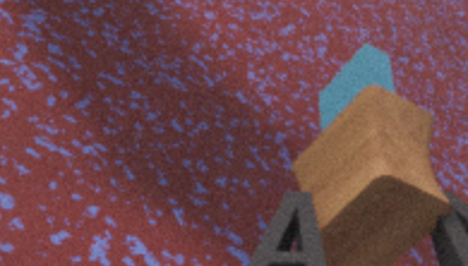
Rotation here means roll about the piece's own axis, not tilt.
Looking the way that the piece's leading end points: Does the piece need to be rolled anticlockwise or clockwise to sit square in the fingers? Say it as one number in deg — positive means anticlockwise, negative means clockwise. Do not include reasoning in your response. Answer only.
32

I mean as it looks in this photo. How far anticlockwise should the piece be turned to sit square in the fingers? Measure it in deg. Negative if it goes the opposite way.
32
